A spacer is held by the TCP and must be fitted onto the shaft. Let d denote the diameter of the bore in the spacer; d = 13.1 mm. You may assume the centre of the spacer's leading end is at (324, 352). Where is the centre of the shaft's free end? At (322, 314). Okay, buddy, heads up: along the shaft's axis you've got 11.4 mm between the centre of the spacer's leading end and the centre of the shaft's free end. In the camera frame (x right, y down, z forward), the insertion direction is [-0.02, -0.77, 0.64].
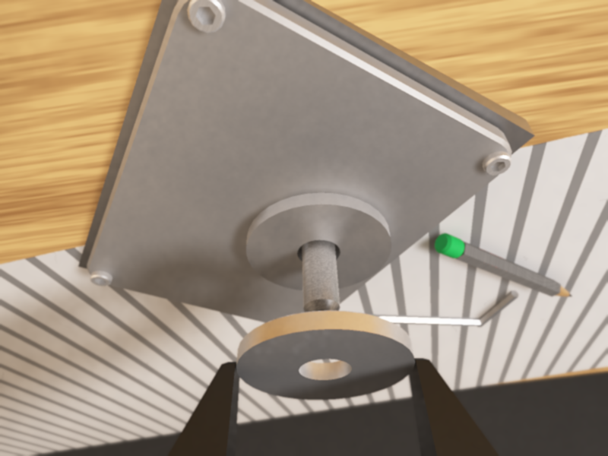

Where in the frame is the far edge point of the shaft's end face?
(322, 320)

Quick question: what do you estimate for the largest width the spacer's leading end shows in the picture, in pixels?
174

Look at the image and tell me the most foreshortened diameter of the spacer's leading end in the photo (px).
74

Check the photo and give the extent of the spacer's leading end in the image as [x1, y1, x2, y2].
[237, 310, 411, 384]

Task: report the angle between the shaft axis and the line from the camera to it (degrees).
62

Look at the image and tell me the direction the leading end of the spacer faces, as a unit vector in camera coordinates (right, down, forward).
[-0.02, -0.77, 0.64]

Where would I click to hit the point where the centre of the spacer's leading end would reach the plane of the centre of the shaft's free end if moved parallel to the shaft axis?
(322, 312)

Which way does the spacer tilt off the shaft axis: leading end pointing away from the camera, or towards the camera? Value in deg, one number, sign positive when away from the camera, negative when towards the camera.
0

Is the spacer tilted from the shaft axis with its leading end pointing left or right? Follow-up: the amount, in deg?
0°
